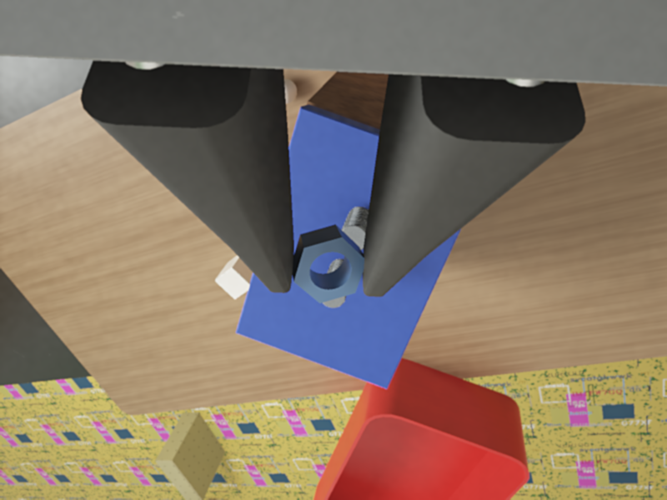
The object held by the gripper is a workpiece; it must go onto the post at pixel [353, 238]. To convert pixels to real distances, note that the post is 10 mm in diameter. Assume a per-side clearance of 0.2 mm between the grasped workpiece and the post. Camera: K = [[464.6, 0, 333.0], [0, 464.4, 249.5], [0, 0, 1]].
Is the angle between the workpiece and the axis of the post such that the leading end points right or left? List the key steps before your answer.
Leading end at (324,256)
10 mm back along its center line: (331,274)
If it were straight, that would be at (317,270)
The difference has a component of 14.0 px right
At about 4.18 px/mm, that's 14.0 / 4.18 = 3.3 mm
Its tail end leans asin(3.3 / 10) = 19° that way, so its leading end points left
So: left

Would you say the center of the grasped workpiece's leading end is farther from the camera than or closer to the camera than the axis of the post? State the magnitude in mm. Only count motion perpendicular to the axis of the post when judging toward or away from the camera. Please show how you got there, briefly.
Leading end at (324,256), post at (353,238)
Gap along the axis ≈ 37.2 mm
Pushed straight on, it lands at (343,216)
Its miss has a component of 17.2 px closer to the camera
Scale that way ≈ 2.83 px/mm
Offset = 17.2 / 2.83 = 6.1 mm
So: closer, 6.1 mm
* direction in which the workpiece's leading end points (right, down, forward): [-0.18, -0.43, 0.89]
